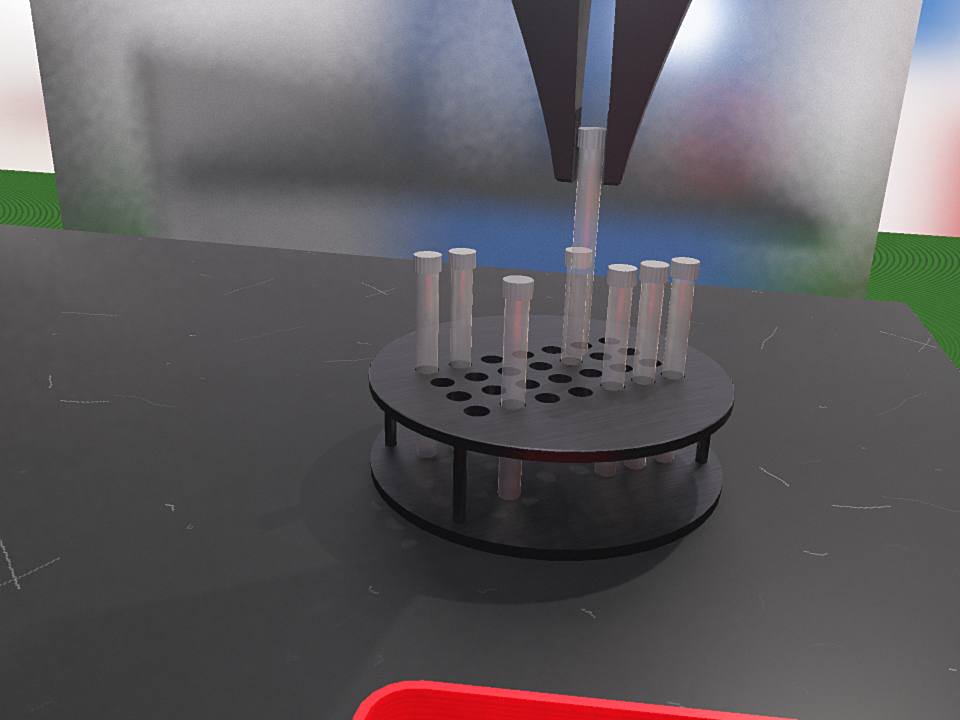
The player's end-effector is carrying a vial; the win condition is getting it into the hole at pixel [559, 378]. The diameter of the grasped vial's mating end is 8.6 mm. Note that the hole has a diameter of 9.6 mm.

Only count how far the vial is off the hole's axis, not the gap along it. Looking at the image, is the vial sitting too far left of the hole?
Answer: No

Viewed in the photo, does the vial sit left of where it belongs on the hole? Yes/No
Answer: No
